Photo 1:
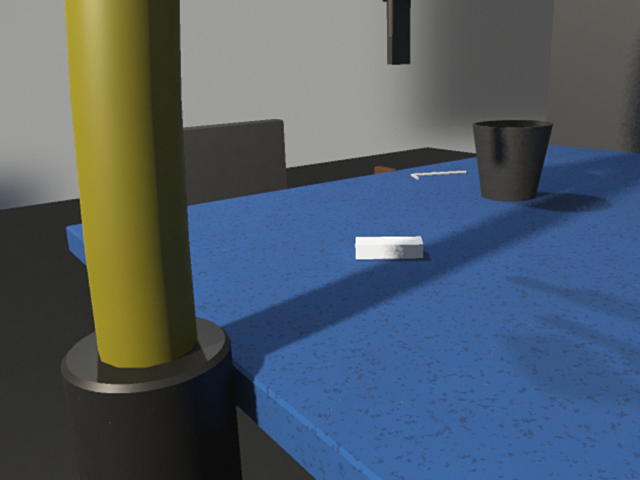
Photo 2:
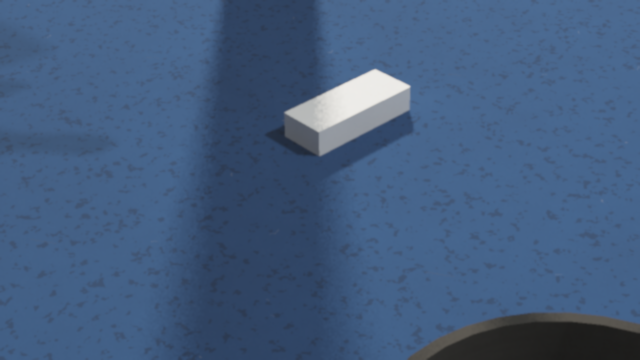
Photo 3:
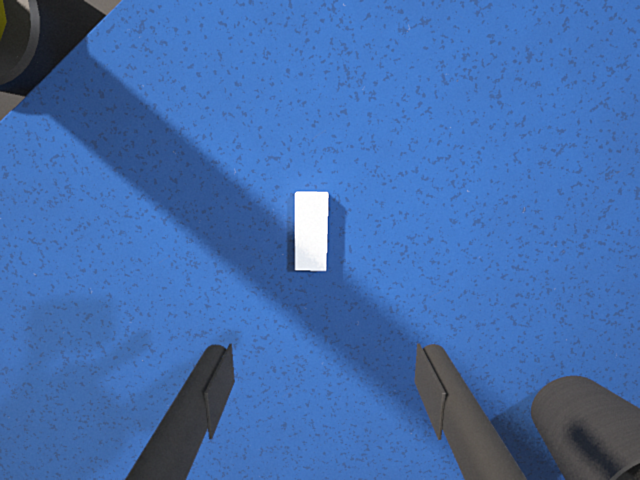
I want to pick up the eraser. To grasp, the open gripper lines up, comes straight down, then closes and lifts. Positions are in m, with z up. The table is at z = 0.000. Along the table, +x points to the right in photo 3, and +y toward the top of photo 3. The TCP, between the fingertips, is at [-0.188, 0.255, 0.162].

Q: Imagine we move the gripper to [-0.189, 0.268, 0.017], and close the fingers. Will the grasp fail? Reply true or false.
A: true

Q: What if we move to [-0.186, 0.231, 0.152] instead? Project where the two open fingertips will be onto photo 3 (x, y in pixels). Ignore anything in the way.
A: [251, 405] and [409, 405]

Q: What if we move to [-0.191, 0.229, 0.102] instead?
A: [261, 338] and [374, 338]

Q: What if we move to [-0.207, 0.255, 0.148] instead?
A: [191, 339] and [352, 338]

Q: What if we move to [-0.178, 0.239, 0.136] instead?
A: [277, 359] and [421, 359]

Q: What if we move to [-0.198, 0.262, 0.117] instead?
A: [237, 288] and [366, 287]

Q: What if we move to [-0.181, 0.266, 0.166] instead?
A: [251, 337] and [445, 336]

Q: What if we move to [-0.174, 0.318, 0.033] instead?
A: [301, 157] and [389, 157]
